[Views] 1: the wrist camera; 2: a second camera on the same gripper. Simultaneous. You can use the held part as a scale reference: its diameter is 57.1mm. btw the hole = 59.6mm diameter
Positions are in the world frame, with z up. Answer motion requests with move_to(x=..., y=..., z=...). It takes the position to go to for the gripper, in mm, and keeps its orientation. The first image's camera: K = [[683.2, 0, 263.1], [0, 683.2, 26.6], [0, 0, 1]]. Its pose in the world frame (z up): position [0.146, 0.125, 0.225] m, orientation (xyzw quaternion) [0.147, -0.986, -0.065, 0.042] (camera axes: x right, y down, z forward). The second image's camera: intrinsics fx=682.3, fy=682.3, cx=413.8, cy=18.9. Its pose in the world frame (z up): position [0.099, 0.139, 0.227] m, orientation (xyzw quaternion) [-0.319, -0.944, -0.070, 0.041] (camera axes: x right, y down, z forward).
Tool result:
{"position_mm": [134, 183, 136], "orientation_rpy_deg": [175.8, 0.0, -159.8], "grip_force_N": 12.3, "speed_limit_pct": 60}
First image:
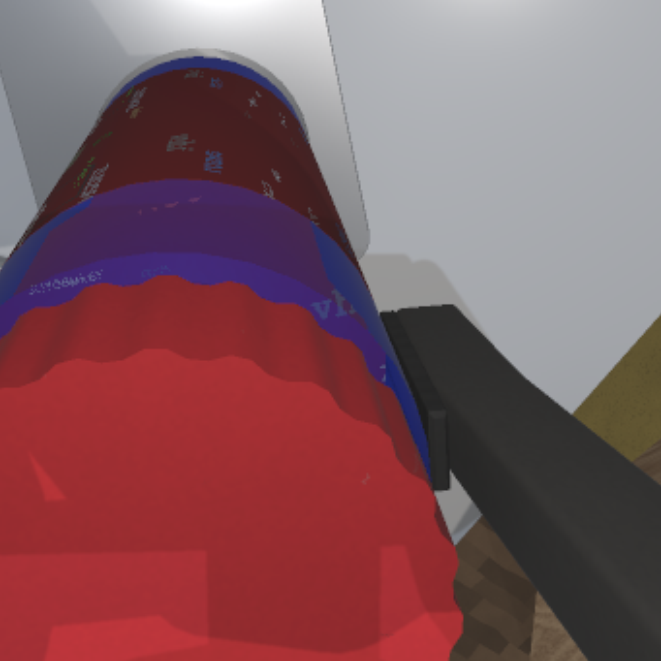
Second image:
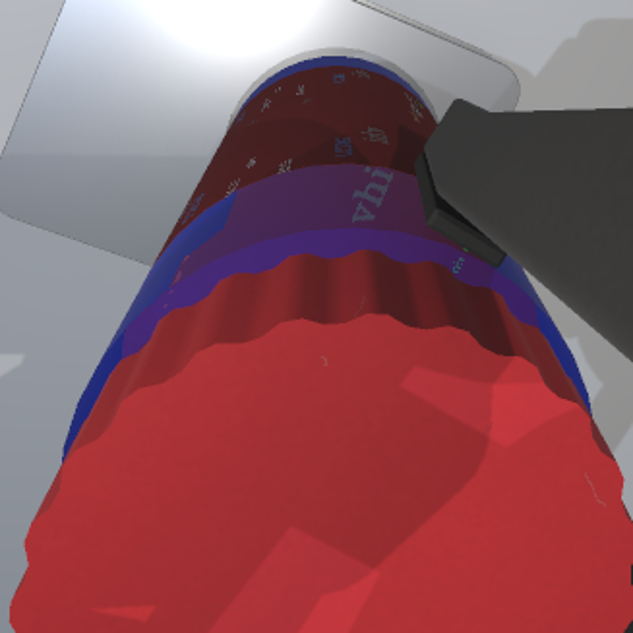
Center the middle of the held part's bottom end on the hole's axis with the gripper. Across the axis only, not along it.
move_to(x=134, y=183, z=136)
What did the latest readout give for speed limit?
60%
